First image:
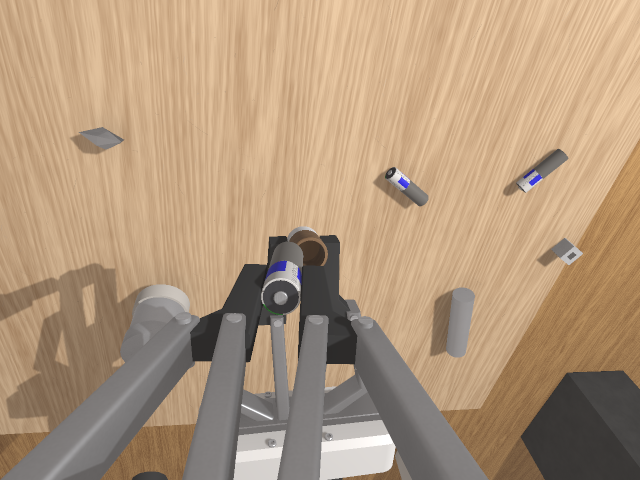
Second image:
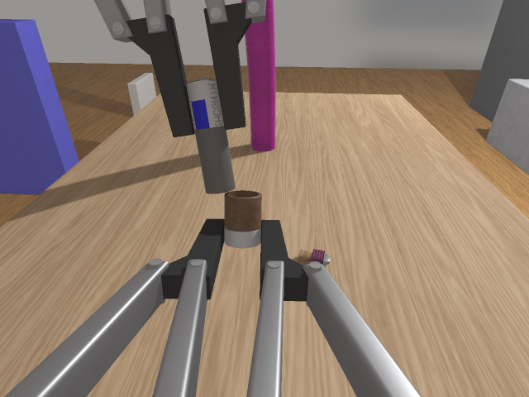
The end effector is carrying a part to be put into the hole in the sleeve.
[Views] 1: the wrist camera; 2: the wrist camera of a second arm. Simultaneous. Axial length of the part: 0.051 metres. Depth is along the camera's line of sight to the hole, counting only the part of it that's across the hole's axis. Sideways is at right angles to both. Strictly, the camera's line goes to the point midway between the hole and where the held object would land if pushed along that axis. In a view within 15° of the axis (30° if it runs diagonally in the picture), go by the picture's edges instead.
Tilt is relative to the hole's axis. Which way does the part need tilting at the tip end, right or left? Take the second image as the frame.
Left

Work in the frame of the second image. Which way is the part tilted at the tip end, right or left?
Right

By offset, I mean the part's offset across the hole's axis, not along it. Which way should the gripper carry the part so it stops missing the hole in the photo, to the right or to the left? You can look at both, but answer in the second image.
It should carry it to the right.

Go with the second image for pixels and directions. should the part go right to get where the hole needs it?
yes

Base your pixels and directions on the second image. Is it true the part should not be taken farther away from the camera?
Yes
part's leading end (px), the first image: (288,255)
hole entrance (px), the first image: (309,255)
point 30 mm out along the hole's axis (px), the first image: (321,276)
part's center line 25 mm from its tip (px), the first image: (285,273)
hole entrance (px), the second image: (243,193)
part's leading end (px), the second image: (220,190)
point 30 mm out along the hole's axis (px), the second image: (243,129)
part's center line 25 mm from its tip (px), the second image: (211,138)
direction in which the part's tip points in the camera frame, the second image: [0.14, 0.97, 0.21]
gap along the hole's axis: 0.12 cm
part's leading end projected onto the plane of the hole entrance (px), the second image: (220,193)
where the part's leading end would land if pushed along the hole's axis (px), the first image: (288,255)

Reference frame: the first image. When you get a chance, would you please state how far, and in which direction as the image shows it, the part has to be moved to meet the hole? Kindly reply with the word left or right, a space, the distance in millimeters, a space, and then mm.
right 9.5 mm

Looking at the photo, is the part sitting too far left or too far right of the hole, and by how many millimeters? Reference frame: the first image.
Too far left, 9.5 mm
